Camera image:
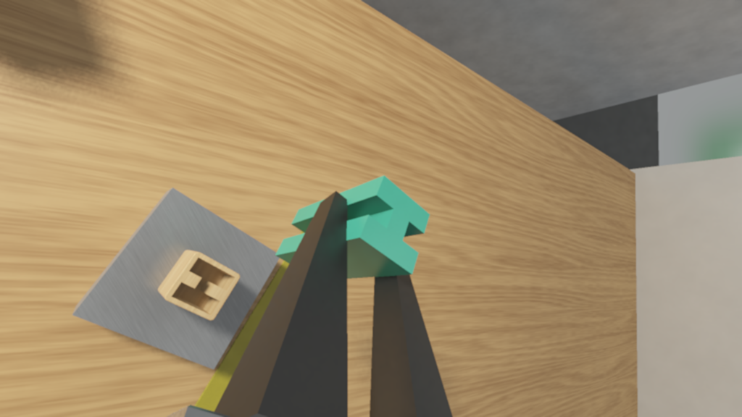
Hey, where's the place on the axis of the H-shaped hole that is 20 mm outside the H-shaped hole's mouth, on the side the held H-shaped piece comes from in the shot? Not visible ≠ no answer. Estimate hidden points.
[213, 290]
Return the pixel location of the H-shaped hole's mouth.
[204, 286]
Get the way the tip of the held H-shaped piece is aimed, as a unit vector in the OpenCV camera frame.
[-0.63, 0.19, 0.76]
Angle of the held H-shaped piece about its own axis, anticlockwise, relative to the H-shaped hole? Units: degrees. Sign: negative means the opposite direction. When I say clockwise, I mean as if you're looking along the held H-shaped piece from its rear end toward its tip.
1
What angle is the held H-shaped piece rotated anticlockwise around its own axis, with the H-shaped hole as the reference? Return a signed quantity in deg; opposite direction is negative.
1
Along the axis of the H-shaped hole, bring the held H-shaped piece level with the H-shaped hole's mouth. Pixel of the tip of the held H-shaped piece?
[252, 241]
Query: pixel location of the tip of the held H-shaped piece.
[308, 245]
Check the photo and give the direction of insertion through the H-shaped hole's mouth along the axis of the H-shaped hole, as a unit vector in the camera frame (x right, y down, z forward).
[-0.60, 0.05, 0.80]
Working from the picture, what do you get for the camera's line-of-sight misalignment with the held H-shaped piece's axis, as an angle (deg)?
30
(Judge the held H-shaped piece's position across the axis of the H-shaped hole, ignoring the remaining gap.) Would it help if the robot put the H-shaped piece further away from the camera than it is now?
No
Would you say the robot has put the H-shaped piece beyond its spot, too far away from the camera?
Yes
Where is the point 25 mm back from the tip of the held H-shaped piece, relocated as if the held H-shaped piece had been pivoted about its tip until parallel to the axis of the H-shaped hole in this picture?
[336, 246]
